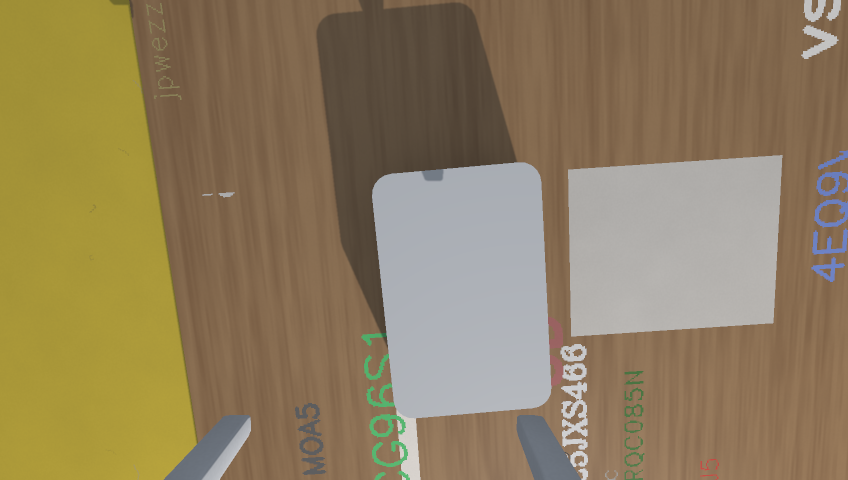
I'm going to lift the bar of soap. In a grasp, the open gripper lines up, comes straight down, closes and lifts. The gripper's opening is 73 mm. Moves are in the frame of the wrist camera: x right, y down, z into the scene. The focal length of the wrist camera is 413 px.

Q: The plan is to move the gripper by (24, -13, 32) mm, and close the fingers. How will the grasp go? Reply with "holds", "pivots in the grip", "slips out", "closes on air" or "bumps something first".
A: holds

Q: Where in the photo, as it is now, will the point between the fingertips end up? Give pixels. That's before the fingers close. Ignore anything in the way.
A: (460, 345)

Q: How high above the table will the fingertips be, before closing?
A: 21 mm

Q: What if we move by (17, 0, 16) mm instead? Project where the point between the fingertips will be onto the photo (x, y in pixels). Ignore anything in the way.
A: (443, 400)

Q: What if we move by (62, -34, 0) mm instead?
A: (608, 298)

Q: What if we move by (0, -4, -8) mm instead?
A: (380, 422)

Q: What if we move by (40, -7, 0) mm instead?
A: (530, 397)
